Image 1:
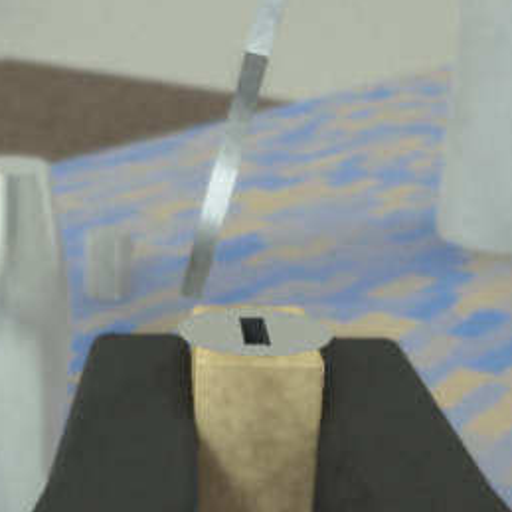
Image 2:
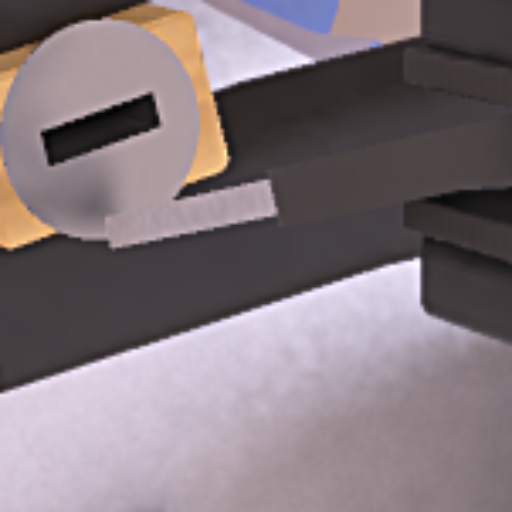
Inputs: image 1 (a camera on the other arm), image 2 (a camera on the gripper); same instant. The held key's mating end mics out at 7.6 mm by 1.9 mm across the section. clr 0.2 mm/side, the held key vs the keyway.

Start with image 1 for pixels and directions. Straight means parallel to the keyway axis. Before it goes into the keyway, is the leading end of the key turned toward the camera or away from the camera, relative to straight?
away
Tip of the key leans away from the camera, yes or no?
Yes
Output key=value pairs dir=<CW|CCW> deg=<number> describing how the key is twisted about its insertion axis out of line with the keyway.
dir=CW deg=7
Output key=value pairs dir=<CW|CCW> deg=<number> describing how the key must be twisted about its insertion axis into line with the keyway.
dir=CCW deg=7
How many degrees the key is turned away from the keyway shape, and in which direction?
7° clockwise
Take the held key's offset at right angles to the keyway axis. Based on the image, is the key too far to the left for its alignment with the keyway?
Yes
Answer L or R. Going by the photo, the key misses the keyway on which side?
L
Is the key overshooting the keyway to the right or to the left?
left
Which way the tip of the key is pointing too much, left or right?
It points too much to the left.
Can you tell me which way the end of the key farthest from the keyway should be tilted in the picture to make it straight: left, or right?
Left
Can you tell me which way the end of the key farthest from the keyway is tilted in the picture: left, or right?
Right
